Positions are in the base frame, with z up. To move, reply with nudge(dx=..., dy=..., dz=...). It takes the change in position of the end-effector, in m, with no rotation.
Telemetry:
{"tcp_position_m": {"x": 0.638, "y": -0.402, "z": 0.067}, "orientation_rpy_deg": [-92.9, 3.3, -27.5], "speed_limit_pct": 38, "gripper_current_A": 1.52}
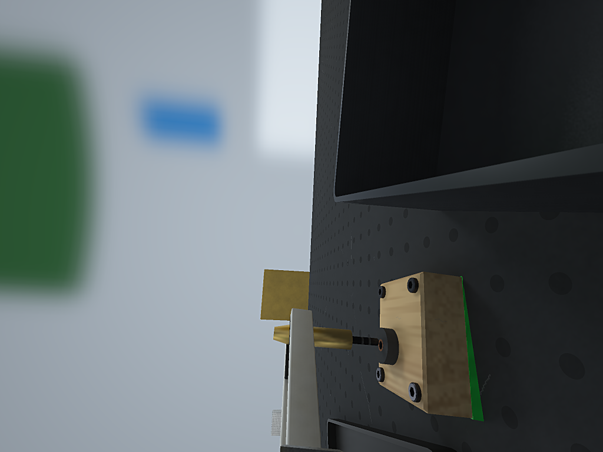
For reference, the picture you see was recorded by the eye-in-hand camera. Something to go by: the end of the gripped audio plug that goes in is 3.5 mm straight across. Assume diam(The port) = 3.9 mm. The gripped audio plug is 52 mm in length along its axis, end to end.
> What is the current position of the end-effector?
{"x": 0.638, "y": -0.402, "z": 0.067}
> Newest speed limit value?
38%
